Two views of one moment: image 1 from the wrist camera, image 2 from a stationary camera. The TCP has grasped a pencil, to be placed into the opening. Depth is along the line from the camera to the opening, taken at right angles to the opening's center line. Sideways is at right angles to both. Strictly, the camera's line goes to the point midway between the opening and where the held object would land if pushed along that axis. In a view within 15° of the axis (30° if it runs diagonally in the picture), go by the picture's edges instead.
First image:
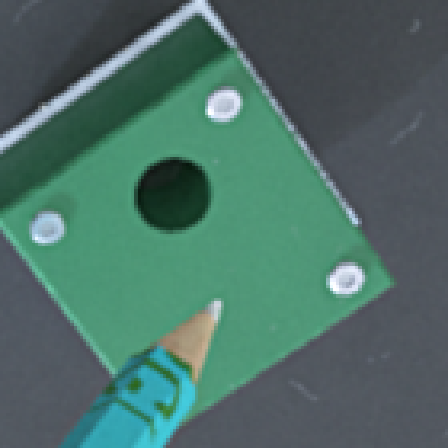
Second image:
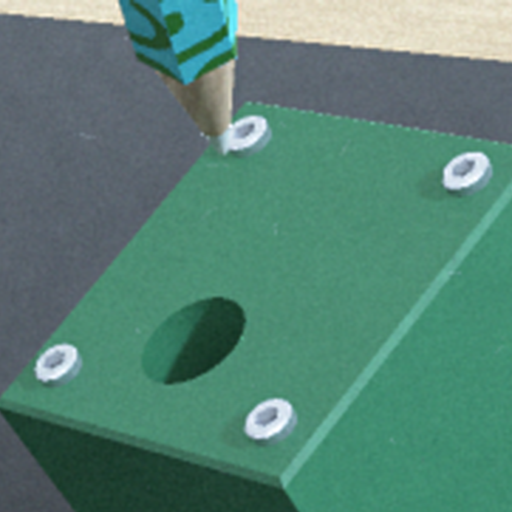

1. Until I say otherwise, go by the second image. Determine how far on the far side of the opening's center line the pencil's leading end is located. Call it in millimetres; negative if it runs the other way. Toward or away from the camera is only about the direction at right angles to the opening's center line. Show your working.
The second image: leading end at (222, 149), opening at (193, 340)
The first image: leading end at (218, 303), opening at (173, 195)
Let g be the gap along the axis, d the offset away from the second image's camera, and s the offset to the right in the second image
s ≈ 11.8 mm
In the second image it looks 12.7 mm out along the axis: 0.82 g + 0.57 d - 0.01 s = 12.7
In the first image it looks -1.3 mm across the axis (right is positive): 0.93 d - 0.36 s = -1.3
Solving: g = 13.4 mm, d = 3.2 mm
Answer: 3.2
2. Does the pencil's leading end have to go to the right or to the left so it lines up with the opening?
Left
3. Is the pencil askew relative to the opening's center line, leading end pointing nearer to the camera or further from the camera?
Further
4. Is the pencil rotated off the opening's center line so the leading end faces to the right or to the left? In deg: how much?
7 degrees left
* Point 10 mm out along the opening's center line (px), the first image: (183, 215)
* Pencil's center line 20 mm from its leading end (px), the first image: (163, 376)
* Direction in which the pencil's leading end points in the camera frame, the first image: [0.47, -0.42, 0.77]
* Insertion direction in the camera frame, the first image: [-0.01, -0.29, 0.96]
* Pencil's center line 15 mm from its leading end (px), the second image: (197, 66)
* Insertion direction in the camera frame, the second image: [0.42, 0.57, 0.70]
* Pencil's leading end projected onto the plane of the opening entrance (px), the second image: (287, 255)
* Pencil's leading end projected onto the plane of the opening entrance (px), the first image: (202, 271)
